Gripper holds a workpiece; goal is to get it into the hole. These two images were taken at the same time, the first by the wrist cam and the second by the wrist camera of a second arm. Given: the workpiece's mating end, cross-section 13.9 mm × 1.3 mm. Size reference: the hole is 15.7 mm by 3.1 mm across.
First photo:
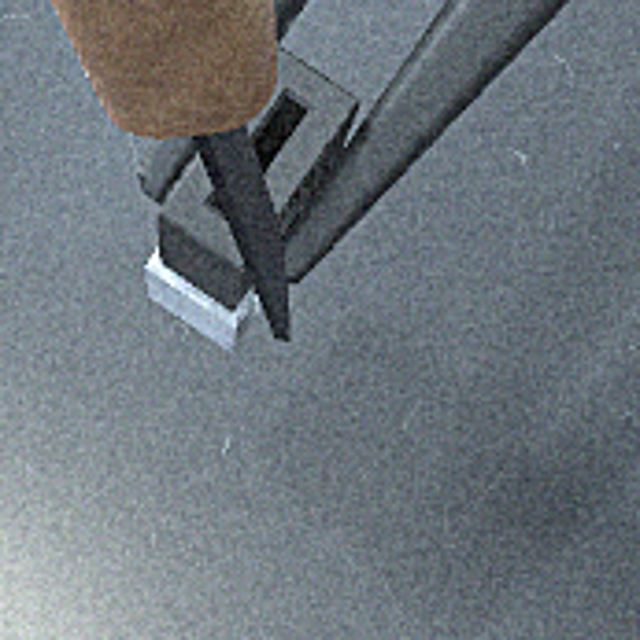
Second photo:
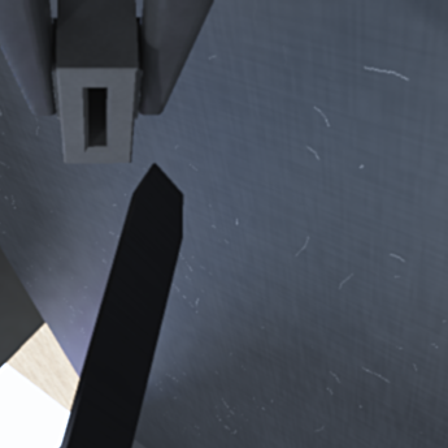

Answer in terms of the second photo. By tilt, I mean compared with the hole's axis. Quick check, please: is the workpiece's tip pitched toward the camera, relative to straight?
No
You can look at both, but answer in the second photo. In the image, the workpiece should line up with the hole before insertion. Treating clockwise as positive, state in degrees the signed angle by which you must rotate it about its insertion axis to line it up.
+39°
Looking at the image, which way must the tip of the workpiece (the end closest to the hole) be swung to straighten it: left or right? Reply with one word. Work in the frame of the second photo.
left
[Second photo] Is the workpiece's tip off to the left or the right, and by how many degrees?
The right, 15°
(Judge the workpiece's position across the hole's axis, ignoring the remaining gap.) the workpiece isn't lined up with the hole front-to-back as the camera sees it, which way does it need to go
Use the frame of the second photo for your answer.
forward, toward the camera
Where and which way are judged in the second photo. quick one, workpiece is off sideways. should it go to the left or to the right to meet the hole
to the left
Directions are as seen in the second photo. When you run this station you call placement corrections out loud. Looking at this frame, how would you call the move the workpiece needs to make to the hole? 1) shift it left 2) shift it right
1
